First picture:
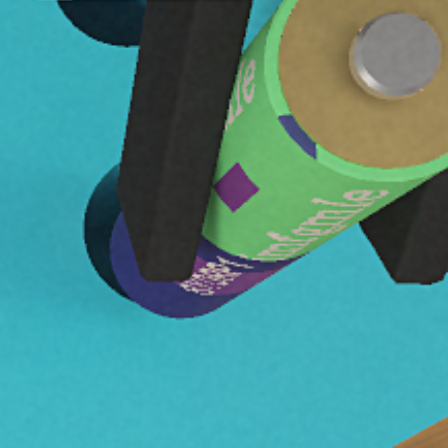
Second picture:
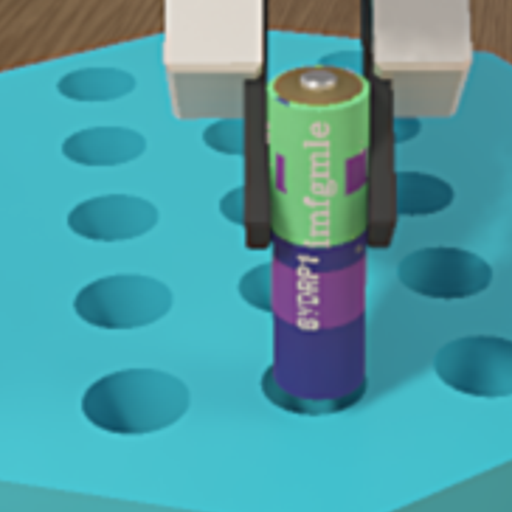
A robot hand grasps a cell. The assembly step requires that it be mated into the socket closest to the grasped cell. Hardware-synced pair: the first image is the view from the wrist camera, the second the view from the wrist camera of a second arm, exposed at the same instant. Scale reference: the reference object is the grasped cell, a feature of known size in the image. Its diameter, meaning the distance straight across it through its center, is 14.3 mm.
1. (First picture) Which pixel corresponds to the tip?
(180, 249)

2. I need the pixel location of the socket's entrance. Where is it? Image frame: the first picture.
(164, 228)

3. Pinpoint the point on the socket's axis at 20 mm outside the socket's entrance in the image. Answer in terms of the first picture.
(219, 175)

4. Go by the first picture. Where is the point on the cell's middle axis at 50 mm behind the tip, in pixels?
(390, 59)

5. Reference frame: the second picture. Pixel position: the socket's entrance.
(314, 382)

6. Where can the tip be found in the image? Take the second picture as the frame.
(319, 374)

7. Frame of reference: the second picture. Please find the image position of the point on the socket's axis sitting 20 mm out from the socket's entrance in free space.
(314, 276)

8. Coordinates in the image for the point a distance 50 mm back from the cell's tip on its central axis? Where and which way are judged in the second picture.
(318, 85)

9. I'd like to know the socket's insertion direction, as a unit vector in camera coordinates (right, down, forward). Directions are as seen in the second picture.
[-0.01, 0.88, 0.48]

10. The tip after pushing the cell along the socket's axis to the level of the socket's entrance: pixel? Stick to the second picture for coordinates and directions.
(319, 394)

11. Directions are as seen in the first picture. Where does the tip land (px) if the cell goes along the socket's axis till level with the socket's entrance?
(170, 257)

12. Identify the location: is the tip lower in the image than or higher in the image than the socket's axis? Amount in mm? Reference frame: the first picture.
lower, 3.1 mm

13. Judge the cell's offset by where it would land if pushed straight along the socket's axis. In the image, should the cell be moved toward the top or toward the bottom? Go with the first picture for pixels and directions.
Top

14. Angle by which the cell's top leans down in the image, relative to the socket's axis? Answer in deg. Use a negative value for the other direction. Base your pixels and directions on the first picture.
0

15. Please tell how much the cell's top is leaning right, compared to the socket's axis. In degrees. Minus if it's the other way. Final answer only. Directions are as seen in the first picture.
-1
